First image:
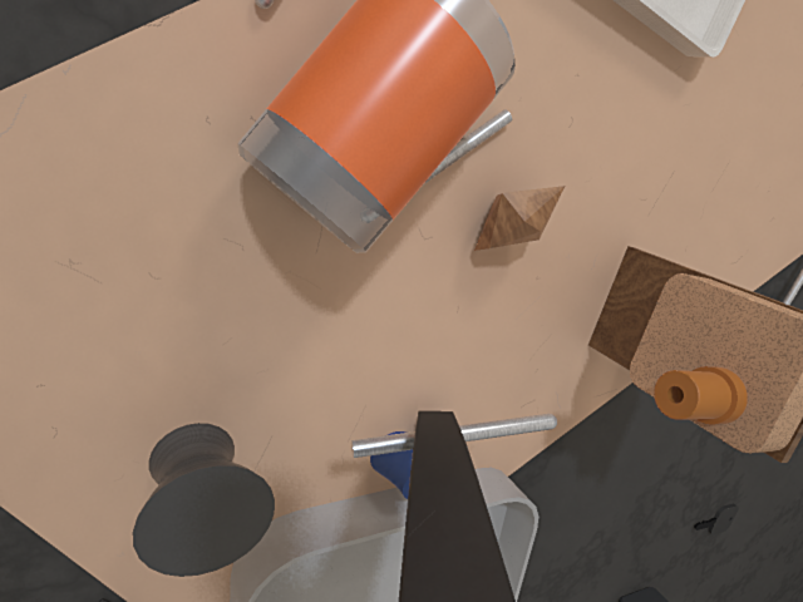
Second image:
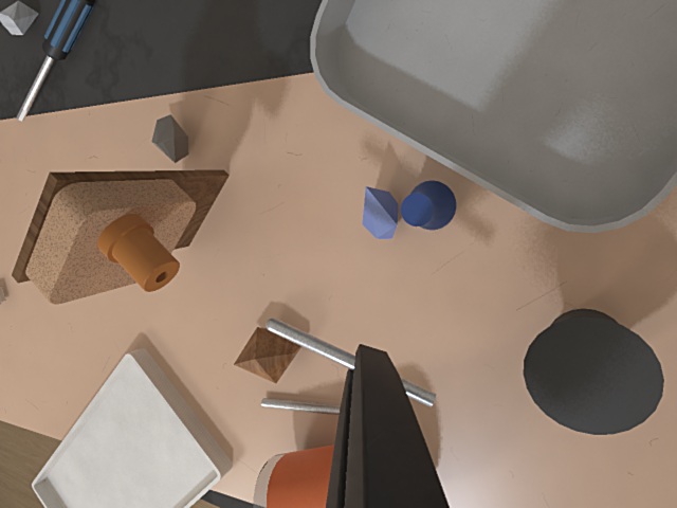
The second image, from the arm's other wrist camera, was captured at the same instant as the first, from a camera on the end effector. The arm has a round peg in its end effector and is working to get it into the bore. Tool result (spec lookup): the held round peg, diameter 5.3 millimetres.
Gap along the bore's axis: 44.5 mm

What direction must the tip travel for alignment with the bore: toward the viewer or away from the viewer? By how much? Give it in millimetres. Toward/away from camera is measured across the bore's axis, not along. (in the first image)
Toward, 15.3 mm
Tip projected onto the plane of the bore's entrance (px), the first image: x=639, y=418
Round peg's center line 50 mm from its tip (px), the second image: x=385, y=377
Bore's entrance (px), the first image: x=675, y=394
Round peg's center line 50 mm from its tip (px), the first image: x=412, y=440
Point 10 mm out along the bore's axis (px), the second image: x=178, y=293
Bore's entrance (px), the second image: x=162, y=276
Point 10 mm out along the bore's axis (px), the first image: x=658, y=394
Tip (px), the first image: x=556, y=420

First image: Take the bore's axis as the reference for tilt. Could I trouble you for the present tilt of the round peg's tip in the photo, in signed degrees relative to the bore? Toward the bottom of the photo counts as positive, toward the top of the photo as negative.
-6°

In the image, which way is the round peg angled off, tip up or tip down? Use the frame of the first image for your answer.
Tip up
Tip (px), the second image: x=266, y=321

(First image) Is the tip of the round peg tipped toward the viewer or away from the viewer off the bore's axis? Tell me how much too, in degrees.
Toward, 19 degrees

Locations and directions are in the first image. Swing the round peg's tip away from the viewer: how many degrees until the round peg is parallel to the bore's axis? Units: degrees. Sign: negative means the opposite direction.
19
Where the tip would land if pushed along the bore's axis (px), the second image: x=193, y=246

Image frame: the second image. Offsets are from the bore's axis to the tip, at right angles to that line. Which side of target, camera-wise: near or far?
Near.

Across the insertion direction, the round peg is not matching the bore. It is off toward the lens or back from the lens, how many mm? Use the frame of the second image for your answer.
Toward the lens, 3.3 mm.
